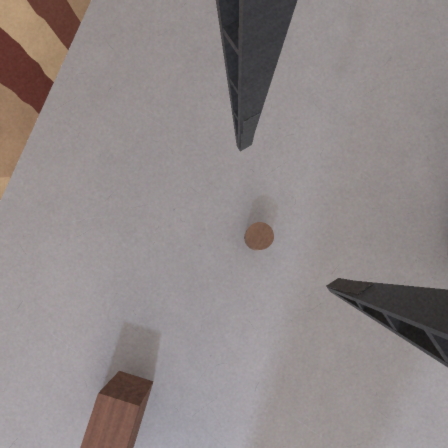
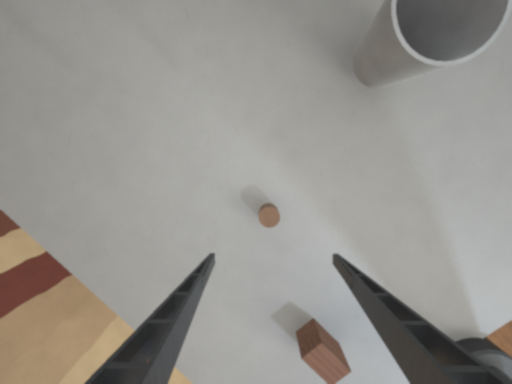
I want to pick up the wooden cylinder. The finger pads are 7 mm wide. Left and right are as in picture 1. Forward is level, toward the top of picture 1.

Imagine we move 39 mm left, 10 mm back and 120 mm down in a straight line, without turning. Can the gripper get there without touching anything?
No.
